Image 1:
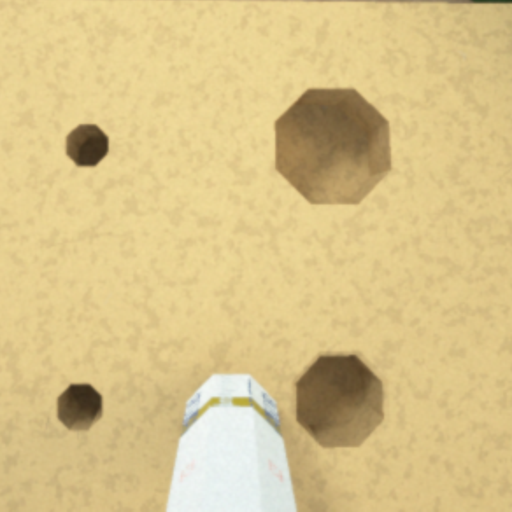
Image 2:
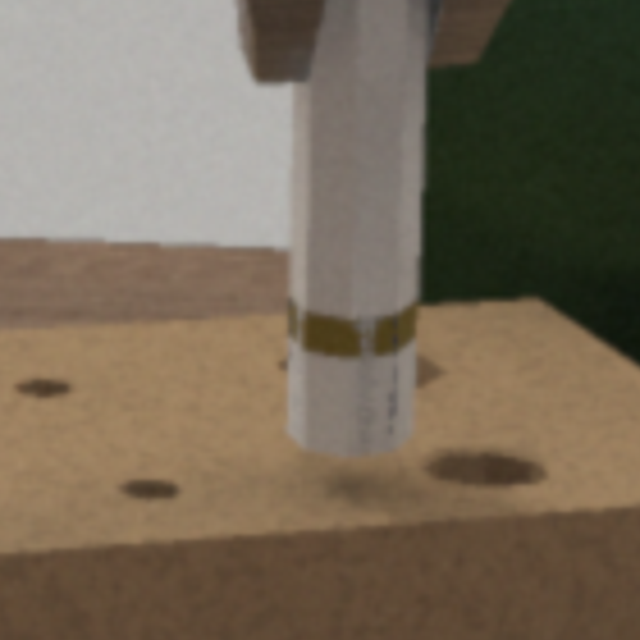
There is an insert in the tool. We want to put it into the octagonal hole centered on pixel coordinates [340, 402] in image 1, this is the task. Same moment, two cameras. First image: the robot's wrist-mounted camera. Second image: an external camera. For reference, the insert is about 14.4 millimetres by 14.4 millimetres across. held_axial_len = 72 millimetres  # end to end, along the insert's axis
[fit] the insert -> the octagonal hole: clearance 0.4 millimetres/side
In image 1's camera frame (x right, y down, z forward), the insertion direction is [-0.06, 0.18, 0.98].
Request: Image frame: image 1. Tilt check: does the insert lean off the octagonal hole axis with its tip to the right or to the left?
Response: Right
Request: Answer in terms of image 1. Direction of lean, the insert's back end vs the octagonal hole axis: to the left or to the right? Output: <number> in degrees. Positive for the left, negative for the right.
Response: 3
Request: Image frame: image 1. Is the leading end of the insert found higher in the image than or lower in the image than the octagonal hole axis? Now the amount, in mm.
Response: 1.5 mm lower
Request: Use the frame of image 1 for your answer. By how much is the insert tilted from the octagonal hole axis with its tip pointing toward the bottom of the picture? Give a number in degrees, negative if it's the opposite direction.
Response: -5
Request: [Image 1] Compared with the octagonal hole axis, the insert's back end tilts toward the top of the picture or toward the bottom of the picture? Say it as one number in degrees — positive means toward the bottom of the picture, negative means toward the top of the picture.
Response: 5
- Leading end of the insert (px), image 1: x=231, y=420
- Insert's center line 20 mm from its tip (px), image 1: x=231, y=467
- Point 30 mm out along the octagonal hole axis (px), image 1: x=384, y=448
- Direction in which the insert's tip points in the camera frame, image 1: [0.00, 0.10, 1.00]
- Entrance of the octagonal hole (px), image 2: x=486, y=465
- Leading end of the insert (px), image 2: x=349, y=432
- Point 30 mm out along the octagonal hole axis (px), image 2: x=502, y=225
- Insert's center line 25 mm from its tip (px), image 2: x=355, y=235
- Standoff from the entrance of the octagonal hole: 5.8 mm
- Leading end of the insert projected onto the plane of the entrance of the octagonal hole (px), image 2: x=347, y=479
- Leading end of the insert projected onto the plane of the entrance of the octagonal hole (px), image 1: x=229, y=412
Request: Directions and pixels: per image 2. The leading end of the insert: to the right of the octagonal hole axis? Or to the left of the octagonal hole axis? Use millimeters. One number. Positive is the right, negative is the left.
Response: -17.2
